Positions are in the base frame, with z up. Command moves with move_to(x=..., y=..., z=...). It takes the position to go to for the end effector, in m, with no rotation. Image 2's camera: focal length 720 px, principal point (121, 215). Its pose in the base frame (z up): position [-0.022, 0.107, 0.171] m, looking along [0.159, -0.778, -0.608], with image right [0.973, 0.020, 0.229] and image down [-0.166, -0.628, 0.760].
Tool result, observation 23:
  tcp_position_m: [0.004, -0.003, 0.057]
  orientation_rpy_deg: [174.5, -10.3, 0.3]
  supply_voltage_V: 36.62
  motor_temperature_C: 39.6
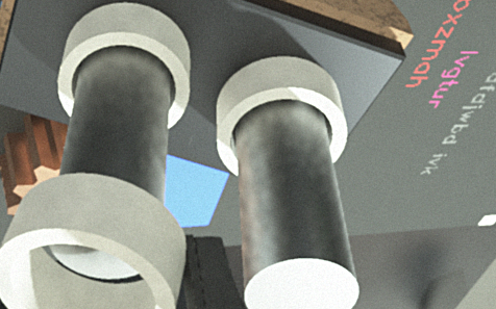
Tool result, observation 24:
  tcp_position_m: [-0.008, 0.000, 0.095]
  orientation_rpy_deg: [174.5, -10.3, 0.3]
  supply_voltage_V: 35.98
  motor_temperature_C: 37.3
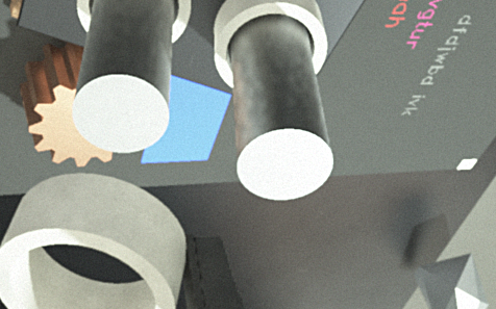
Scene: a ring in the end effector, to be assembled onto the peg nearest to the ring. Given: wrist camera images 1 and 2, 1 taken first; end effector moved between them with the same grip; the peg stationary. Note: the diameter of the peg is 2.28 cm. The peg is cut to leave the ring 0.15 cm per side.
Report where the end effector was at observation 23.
[0.004, -0.003, 0.057]
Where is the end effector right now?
[-0.008, 0.000, 0.095]
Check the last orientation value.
[174.5, -10.3, 0.3]
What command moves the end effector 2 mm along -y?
move_to(x=-0.008, y=-0.002, z=0.095)
